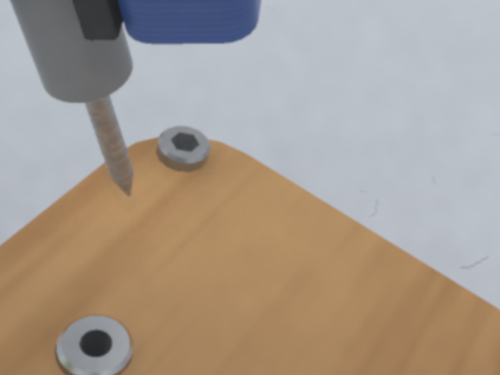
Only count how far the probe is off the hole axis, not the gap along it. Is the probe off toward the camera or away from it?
away

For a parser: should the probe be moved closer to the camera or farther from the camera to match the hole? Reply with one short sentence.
It should be moved closer to the camera.

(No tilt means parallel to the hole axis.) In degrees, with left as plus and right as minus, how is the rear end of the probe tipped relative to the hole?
+19°

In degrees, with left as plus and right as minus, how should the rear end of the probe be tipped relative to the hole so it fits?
-19°

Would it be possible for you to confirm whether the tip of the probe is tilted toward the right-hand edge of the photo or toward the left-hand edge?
It is tilted toward the right-hand edge.

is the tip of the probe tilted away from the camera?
yes

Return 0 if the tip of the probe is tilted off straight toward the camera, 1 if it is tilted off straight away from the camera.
1

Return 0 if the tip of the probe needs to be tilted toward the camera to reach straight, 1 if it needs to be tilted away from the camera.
0
